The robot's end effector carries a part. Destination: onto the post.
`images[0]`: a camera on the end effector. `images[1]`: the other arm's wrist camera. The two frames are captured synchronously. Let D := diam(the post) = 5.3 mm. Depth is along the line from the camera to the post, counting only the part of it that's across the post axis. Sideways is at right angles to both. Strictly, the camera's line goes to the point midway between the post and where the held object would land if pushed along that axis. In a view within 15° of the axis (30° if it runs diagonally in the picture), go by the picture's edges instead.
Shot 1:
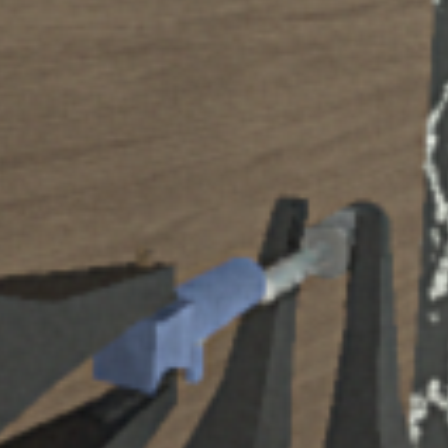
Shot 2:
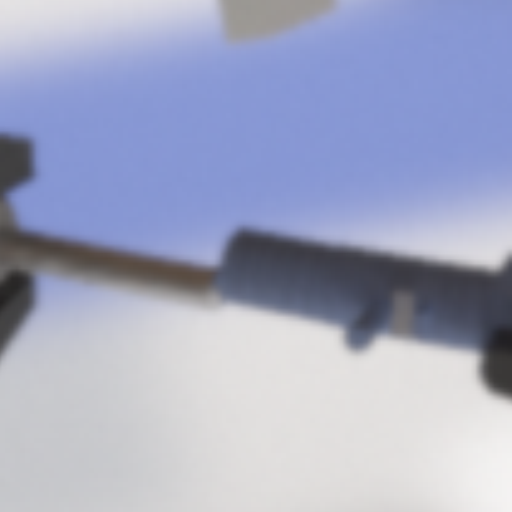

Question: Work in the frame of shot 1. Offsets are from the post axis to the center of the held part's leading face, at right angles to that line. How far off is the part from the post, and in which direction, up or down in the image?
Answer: 2.9 mm up
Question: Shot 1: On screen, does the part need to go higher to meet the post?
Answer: No
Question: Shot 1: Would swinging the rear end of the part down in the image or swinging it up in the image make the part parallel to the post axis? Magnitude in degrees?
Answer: 1 deg up
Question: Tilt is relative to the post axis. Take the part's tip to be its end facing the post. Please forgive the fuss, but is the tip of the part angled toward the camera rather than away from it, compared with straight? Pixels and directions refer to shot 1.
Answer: No
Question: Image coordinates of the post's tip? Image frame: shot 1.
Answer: (258, 290)
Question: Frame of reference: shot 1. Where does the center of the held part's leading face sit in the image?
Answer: (243, 280)
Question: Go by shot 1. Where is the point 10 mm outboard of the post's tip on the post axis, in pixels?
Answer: (233, 304)
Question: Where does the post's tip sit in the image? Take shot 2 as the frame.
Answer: (225, 290)
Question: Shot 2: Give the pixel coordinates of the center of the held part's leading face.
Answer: (233, 264)
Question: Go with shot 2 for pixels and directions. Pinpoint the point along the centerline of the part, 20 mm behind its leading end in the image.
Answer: (398, 296)
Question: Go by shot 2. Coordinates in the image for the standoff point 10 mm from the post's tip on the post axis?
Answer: (306, 304)
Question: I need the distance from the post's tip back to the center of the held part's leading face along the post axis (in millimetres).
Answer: 0.3
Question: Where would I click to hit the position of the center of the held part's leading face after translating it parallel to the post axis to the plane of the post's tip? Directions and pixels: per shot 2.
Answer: (230, 264)
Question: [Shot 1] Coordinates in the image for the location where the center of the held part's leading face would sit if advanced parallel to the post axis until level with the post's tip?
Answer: (244, 280)
